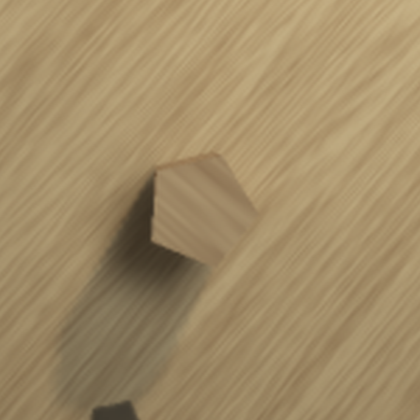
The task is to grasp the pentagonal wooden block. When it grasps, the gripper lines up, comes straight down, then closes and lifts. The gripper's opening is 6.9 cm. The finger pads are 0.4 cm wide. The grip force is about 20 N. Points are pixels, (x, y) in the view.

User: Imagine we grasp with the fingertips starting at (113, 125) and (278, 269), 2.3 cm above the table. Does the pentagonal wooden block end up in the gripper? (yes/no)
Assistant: yes
